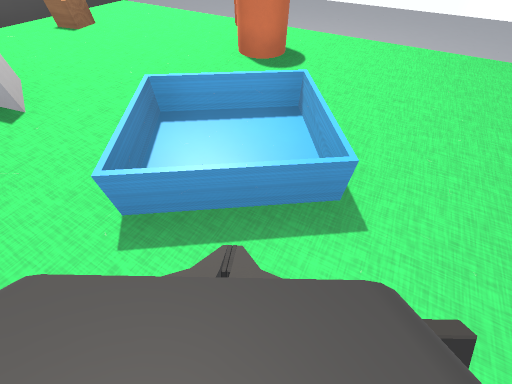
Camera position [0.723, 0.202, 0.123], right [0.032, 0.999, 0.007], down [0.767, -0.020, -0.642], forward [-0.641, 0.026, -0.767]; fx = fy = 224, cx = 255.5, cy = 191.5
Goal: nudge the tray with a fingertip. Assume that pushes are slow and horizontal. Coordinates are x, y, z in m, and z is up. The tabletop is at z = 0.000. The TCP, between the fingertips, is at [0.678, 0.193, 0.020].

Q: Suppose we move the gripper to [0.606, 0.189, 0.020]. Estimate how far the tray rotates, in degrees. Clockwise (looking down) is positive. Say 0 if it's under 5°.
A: 0
